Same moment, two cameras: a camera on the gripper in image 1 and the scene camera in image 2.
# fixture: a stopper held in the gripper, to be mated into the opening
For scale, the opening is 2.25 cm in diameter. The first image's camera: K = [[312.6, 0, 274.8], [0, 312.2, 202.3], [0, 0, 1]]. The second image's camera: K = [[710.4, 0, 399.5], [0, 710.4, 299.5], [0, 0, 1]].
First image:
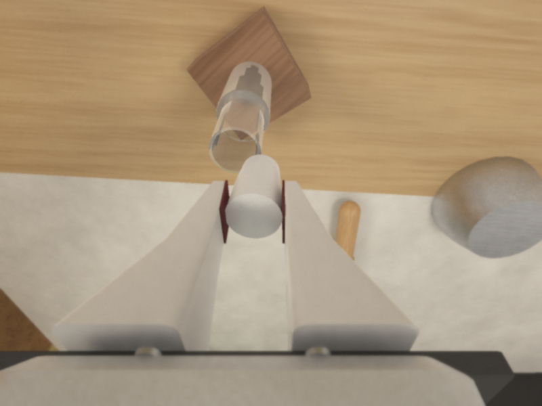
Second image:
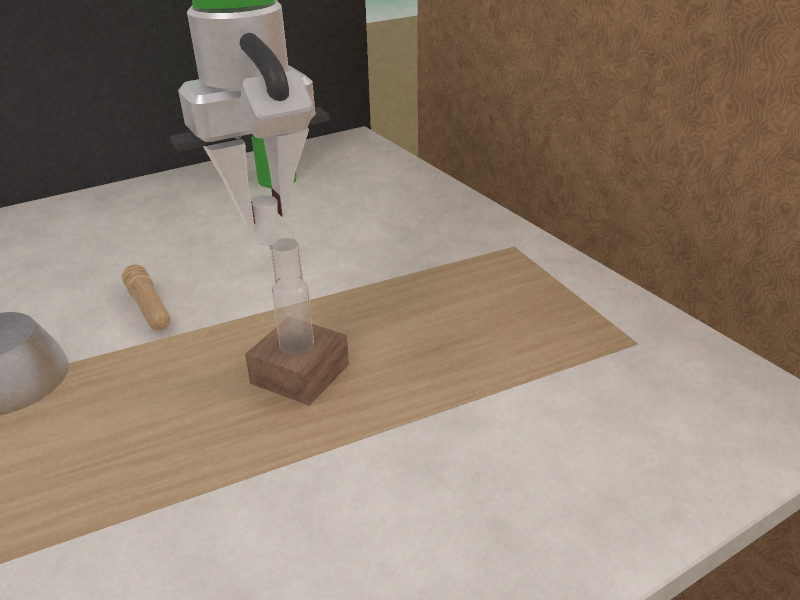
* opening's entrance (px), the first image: (235, 151)
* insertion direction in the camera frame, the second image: [0.02, 0.84, 0.55]
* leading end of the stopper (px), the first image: (260, 171)
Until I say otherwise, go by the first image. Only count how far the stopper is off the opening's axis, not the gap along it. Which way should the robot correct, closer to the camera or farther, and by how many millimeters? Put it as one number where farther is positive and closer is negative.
-6.3 mm
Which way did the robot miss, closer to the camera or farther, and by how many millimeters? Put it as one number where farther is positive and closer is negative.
+6.3 mm
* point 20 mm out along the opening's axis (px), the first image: (229, 173)
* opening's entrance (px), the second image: (284, 244)
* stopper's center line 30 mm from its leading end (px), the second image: (263, 207)
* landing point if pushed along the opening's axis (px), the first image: (261, 167)
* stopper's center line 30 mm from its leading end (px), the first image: (254, 208)
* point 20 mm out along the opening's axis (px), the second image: (282, 223)
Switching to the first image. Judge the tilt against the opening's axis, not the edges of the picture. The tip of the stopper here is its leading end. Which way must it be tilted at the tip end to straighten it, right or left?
left
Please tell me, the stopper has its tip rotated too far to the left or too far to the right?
Too far to the right.
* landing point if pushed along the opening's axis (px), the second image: (267, 244)
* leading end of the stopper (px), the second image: (266, 240)
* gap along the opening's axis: 3.8 mm
